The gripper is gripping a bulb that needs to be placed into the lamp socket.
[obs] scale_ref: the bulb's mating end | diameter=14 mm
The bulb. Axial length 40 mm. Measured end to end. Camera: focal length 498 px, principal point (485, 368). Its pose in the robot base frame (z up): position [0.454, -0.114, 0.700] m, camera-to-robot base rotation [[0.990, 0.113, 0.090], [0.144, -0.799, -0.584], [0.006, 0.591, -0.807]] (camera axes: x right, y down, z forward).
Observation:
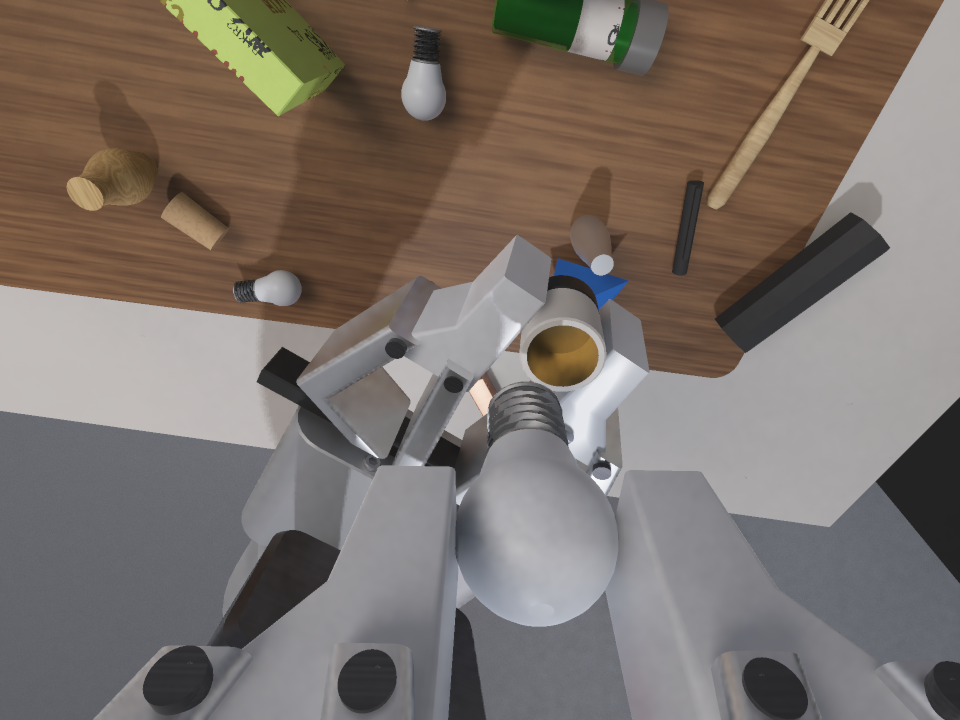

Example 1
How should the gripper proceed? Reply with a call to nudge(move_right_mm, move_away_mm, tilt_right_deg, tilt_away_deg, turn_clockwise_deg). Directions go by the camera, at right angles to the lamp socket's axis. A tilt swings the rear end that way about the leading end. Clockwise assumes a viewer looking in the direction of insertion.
nudge(7.1, -4.1, -5, -1, 0)
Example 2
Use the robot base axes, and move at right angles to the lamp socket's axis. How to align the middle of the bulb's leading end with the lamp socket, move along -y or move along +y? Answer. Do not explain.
+y
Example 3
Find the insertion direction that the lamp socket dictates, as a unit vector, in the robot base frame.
[0.13, -0.06, -0.99]
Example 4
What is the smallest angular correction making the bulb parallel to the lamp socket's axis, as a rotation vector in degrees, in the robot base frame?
[0, -6, 0]
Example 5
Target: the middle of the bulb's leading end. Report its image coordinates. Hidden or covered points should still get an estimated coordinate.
(524, 410)
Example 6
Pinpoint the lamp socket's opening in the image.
(562, 357)
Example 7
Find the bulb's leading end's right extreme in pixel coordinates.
(560, 409)
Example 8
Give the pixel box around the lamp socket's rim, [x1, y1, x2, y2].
[526, 325, 598, 386]
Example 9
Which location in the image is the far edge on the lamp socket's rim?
(561, 386)
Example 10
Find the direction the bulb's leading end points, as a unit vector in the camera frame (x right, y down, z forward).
[0.02, -0.54, 0.84]
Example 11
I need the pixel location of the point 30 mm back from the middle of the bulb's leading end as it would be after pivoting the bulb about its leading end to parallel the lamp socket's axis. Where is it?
(514, 541)
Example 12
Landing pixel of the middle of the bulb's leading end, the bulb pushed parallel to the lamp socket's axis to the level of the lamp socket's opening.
(527, 373)
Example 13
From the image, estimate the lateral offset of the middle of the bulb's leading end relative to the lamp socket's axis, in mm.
8 mm
